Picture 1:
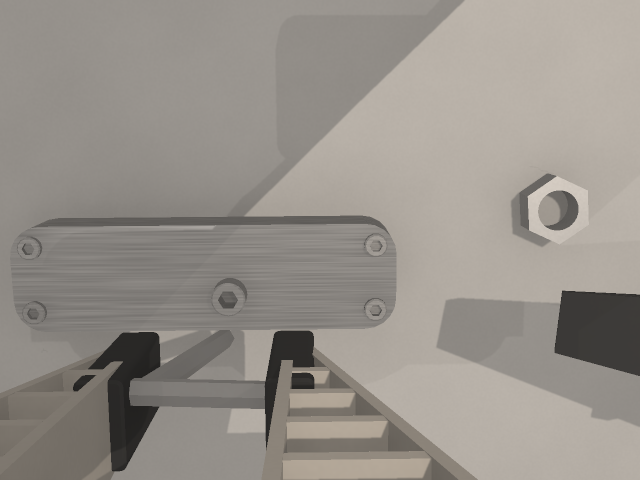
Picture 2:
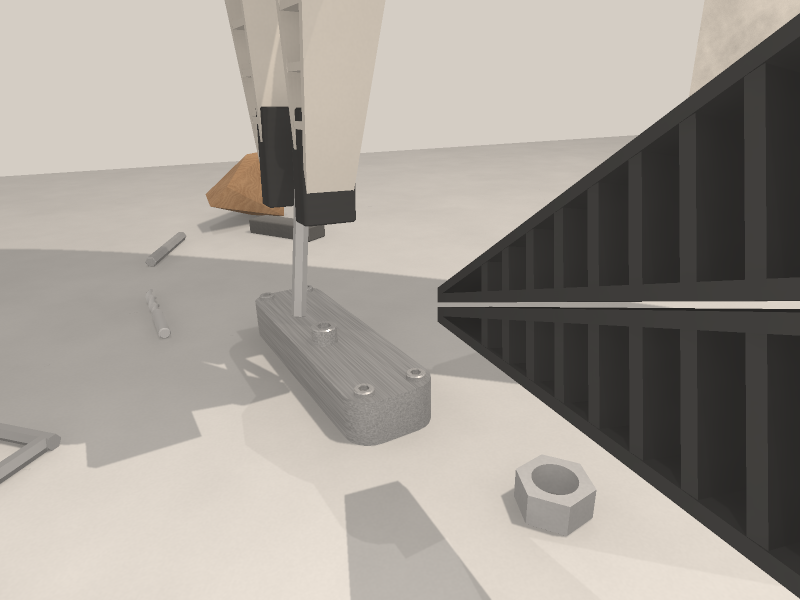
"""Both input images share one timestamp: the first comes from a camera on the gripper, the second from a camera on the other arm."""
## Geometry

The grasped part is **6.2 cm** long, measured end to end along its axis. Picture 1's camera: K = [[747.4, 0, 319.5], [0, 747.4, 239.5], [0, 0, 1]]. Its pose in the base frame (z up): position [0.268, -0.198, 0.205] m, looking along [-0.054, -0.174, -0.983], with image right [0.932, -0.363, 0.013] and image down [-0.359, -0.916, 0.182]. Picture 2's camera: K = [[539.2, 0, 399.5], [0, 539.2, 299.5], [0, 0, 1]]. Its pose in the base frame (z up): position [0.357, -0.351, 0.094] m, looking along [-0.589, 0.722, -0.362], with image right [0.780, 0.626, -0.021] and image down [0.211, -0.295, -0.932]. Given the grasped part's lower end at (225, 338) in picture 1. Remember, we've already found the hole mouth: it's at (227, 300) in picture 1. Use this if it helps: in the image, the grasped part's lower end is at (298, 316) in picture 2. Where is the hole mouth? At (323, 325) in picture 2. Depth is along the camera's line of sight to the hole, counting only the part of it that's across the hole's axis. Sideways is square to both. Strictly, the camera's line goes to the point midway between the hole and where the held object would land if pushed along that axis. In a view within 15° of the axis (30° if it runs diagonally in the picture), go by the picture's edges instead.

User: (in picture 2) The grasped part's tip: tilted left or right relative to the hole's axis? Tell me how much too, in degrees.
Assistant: left, 6°
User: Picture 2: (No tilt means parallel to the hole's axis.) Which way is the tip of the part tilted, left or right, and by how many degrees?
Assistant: Left, 6 degrees
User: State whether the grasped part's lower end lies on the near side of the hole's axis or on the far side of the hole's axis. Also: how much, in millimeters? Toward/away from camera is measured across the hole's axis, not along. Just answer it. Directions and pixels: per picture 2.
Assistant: near side, 2.5 mm
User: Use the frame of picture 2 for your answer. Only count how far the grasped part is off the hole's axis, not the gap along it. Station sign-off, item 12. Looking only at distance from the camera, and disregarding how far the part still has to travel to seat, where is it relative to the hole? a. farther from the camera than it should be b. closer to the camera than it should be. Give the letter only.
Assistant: b
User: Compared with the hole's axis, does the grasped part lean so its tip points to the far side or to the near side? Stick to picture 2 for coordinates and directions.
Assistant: near side
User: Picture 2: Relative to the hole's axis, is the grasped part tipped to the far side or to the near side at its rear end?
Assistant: far side
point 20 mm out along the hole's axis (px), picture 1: (218, 322)
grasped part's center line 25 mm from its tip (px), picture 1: (199, 355)
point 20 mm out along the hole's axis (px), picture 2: (319, 269)
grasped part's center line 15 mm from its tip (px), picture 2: (299, 271)
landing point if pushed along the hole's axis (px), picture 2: (300, 330)
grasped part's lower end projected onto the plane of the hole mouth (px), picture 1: (227, 331)
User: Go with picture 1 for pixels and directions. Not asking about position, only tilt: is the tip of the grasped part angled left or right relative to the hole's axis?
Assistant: right
